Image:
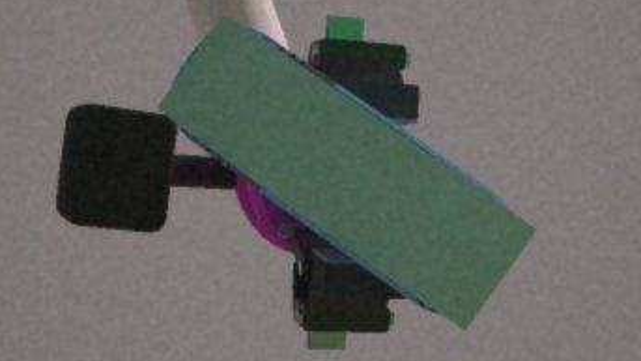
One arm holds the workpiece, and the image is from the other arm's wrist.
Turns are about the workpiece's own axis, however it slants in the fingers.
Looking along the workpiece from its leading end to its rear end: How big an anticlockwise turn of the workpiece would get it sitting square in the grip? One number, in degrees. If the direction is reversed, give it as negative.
32

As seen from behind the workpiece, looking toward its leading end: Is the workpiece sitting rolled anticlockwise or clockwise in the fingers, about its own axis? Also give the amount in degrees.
32 degrees anticlockwise

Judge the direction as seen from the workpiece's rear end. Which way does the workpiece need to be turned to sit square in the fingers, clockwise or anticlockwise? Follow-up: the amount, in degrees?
32 degrees clockwise
